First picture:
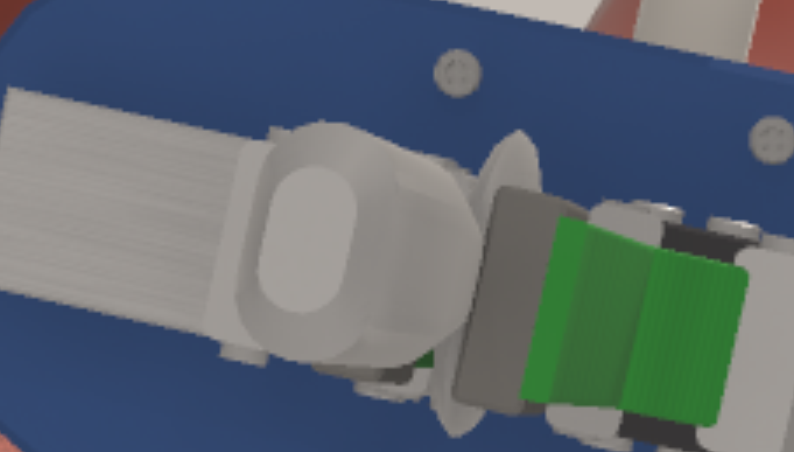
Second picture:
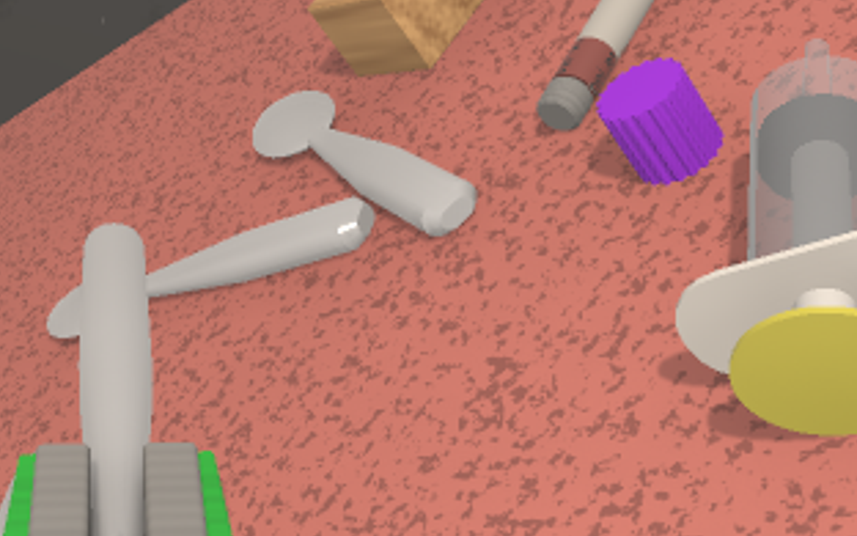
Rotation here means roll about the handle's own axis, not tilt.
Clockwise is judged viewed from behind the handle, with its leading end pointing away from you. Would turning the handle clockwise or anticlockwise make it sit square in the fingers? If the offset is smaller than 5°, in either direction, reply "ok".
ok

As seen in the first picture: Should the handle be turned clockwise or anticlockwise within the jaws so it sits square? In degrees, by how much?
0.0°
